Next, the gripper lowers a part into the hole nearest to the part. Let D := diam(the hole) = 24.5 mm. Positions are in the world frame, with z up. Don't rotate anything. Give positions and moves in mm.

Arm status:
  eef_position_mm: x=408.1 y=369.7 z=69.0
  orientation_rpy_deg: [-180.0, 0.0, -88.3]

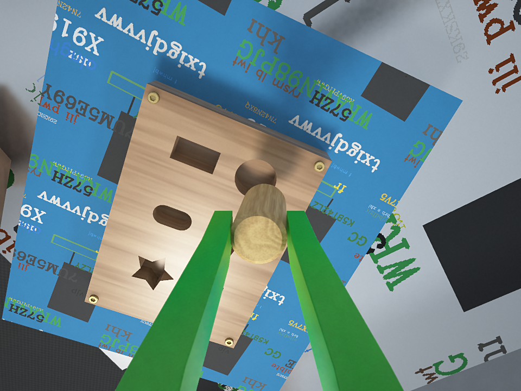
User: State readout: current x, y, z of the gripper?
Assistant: x=408.1 y=369.7 z=69.0
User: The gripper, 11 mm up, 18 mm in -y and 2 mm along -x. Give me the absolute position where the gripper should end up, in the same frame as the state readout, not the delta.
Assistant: x=406.1 y=351.7 z=80.0
